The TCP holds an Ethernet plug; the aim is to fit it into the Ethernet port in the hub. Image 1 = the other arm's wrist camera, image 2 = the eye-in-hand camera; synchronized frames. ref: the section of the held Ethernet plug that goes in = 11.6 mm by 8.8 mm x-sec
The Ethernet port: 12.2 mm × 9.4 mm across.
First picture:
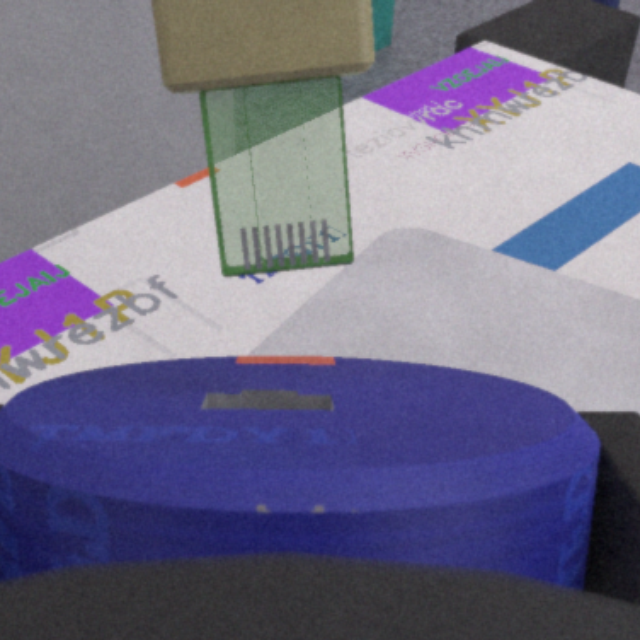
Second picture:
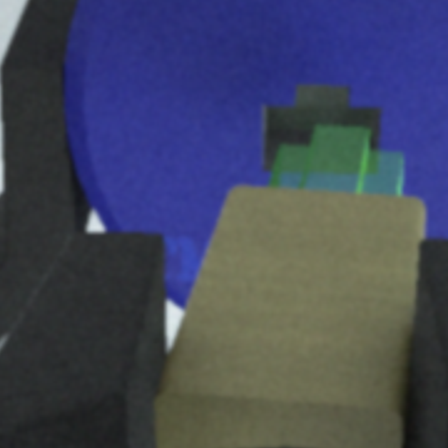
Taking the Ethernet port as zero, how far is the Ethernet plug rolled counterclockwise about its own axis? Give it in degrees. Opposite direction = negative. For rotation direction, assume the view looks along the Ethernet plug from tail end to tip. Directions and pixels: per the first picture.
0.0
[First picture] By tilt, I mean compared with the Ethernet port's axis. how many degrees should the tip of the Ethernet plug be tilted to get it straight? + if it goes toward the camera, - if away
+5.5°
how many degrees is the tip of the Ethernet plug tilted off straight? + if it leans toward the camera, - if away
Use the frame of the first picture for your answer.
-5.5°
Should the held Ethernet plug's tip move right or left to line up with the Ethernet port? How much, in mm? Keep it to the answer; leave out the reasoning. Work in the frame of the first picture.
left, 1.7 mm
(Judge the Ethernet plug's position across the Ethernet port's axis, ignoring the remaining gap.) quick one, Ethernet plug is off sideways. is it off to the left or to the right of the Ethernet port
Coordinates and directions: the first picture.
to the right
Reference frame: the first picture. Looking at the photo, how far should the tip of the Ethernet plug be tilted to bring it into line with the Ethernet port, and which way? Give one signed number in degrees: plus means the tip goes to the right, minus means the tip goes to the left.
-6.5°
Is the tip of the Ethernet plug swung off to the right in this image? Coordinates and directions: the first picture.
Yes.
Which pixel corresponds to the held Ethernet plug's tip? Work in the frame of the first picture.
[288, 265]
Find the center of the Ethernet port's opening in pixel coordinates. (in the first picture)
[268, 401]
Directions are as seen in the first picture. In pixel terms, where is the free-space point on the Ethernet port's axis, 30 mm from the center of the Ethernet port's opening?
[270, 49]
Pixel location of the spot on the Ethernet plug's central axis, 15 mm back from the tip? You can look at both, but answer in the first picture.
[270, 83]
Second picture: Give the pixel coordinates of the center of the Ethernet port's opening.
[321, 140]
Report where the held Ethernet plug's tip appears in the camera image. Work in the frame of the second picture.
[340, 179]
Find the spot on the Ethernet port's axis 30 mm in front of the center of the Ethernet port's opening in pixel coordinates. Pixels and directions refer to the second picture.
[325, 249]
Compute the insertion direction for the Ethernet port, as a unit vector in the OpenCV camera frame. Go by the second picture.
[0.01, -0.48, 0.88]
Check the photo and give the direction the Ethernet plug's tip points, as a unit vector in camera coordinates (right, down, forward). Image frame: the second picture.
[0.13, -0.55, 0.82]
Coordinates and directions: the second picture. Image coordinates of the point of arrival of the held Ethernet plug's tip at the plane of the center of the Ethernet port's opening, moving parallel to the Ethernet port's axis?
[338, 139]
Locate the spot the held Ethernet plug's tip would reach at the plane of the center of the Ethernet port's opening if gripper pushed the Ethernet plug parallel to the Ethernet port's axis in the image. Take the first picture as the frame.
[286, 401]
